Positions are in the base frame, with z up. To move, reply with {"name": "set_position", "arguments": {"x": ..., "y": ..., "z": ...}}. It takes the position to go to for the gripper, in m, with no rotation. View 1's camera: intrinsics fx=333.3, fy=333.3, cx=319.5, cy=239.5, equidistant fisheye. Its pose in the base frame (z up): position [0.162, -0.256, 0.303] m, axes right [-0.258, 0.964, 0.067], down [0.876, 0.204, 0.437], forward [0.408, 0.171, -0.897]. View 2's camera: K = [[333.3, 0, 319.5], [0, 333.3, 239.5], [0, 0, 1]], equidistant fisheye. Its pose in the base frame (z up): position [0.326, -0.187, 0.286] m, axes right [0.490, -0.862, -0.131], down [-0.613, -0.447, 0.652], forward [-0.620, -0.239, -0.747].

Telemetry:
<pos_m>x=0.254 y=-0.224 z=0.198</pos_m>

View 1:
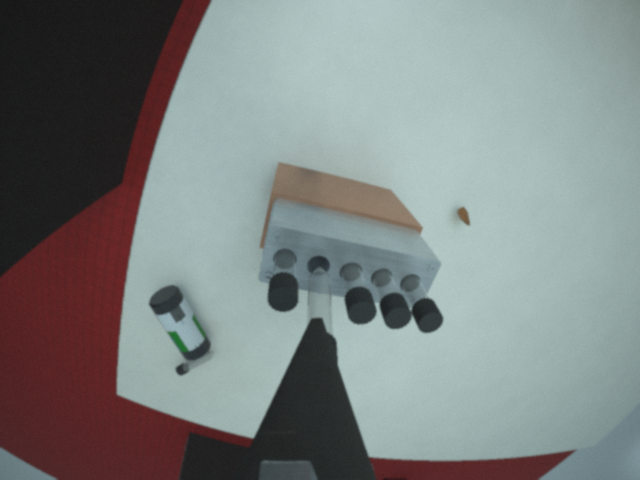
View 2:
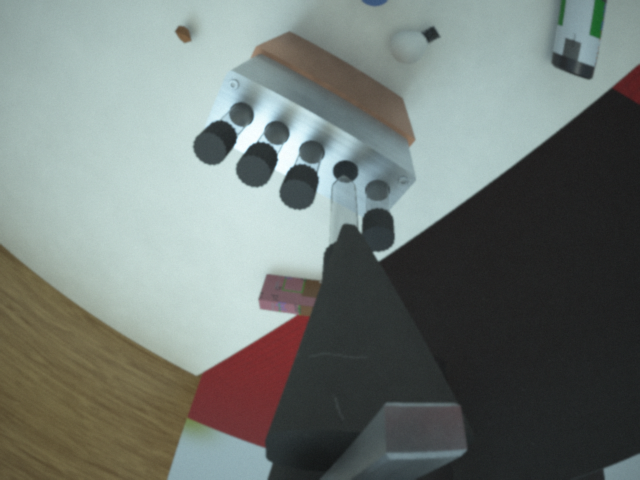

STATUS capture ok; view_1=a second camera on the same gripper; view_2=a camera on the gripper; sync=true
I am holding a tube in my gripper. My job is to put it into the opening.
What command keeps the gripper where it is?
{"name": "set_position", "arguments": {"x": 0.254, "y": -0.224, "z": 0.198}}
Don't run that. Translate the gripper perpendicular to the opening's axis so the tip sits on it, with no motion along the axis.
{"name": "set_position", "arguments": {"x": 0.255, "y": -0.224, "z": 0.198}}
